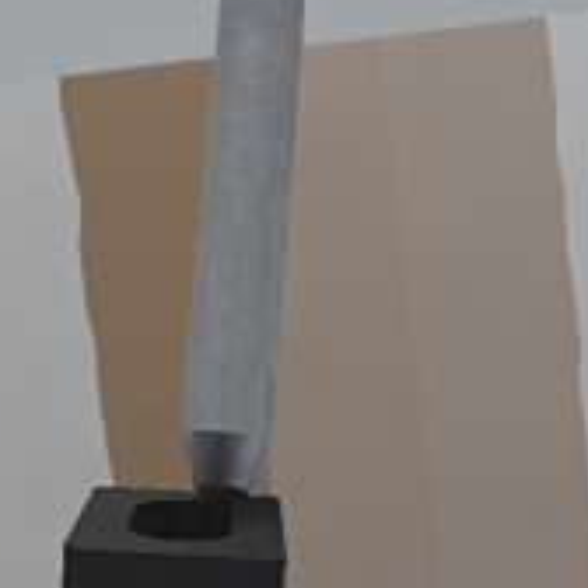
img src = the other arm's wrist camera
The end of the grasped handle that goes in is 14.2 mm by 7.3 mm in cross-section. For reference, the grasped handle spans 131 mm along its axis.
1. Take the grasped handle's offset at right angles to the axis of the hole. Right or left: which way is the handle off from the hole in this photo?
It's off to the right.
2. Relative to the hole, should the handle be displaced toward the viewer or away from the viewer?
Toward the viewer
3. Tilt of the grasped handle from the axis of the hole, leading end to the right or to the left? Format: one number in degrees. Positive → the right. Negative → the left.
-1.8
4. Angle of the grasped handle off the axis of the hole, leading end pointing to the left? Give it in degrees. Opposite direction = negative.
1.8
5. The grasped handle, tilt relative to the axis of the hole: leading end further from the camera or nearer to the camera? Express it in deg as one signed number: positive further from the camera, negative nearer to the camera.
-18.7
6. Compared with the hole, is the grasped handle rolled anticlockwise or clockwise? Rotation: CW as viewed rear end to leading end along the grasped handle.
clockwise
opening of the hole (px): [181, 519]
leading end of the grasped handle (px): [222, 492]
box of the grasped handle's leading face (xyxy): [194, 484, 249, 499]
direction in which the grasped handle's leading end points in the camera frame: [-0.08, 0.97, -0.24]
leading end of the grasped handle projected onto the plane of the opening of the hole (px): [221, 509]
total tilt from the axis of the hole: 18.8 degrees
